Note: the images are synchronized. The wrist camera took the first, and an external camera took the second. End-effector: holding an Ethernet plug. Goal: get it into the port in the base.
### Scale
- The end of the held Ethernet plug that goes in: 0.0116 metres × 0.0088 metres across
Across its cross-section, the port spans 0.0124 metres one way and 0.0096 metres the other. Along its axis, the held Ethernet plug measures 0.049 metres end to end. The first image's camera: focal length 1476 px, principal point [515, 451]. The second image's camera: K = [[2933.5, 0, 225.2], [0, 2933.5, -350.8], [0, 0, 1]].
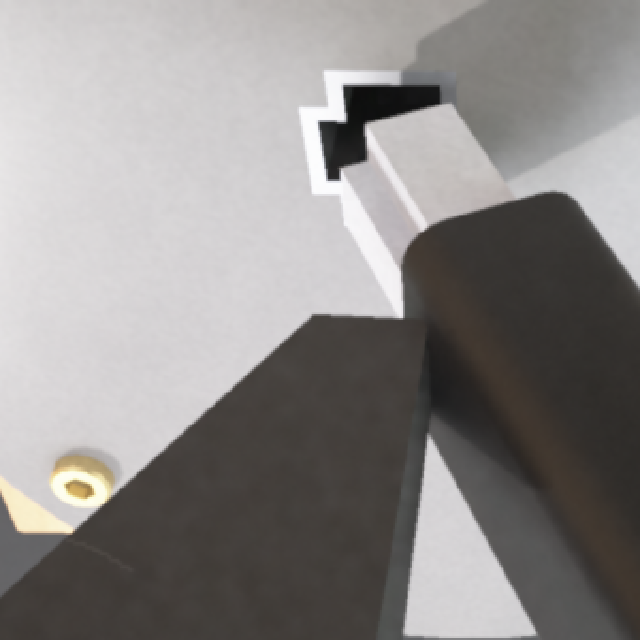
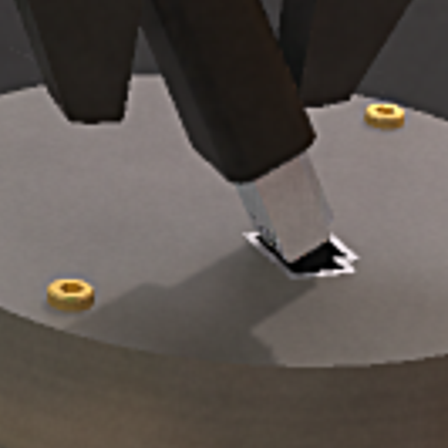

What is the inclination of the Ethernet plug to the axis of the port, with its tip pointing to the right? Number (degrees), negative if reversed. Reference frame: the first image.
-26
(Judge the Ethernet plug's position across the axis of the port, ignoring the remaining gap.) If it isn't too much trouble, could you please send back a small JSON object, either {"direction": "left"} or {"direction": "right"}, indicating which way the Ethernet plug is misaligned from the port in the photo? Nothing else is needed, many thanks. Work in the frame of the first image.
{"direction": "right"}
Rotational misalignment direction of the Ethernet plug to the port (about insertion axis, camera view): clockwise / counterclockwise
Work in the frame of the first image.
clockwise
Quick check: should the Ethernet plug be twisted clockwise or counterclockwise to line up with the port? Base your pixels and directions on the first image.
counterclockwise
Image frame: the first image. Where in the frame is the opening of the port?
[397, 152]
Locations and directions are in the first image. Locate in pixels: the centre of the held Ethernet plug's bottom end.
[410, 174]
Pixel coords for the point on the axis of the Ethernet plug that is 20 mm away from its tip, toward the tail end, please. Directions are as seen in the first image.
[518, 347]
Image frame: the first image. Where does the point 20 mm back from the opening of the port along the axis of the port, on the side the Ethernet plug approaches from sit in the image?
[368, 332]
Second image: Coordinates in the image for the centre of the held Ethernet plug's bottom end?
[292, 234]
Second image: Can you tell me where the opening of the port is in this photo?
[299, 252]
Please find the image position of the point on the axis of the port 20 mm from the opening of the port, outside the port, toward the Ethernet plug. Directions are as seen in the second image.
[312, 111]
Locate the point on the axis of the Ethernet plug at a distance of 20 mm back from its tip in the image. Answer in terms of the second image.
[241, 111]
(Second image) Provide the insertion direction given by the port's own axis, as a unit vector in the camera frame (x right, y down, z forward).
[-0.08, 0.97, 0.21]
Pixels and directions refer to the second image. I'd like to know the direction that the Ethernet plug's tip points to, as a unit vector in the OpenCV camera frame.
[0.34, 0.87, 0.36]
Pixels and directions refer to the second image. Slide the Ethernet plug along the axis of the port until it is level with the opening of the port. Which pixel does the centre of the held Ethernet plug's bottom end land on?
[290, 253]
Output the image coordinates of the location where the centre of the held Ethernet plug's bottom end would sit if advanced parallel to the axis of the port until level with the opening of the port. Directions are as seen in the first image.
[413, 152]
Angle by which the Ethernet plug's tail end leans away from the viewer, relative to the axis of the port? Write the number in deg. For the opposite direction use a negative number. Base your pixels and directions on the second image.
-12
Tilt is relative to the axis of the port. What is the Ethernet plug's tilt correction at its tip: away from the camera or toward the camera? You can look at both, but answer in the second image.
The tip needs 12° toward the camera.
